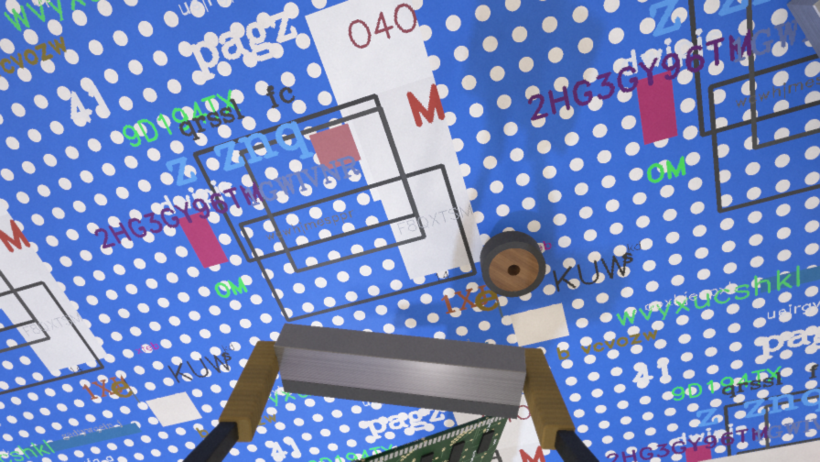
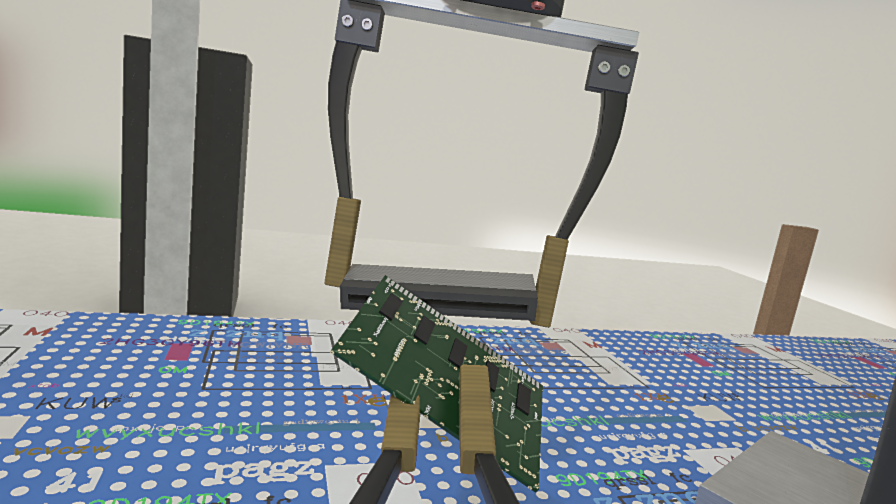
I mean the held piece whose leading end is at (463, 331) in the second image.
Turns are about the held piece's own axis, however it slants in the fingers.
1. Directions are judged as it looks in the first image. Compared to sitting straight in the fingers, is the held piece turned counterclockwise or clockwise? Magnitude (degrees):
32° counterclockwise

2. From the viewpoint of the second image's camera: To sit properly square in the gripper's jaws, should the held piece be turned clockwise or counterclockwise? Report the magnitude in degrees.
32° counterclockwise

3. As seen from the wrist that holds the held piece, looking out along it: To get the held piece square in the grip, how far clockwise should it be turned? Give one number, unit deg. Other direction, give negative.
-32
